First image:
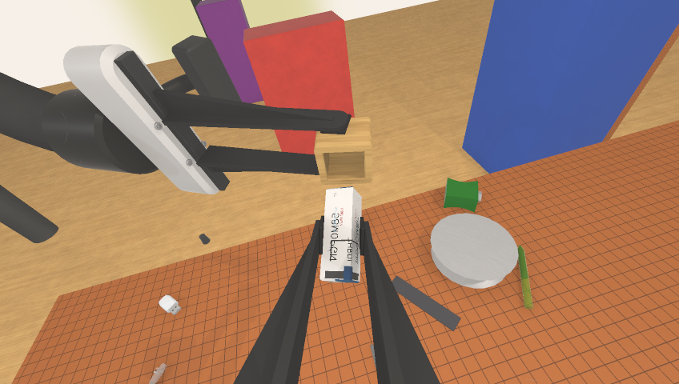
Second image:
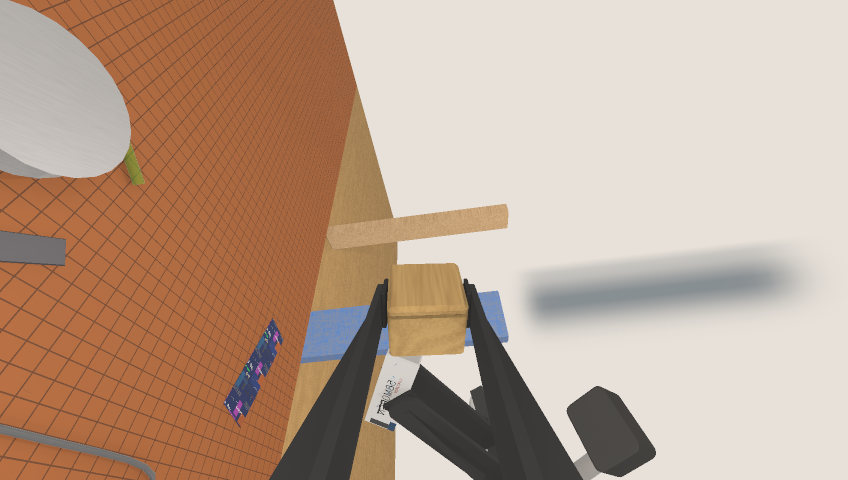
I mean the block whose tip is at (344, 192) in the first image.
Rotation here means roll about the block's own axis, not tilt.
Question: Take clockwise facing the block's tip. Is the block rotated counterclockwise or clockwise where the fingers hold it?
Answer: clockwise
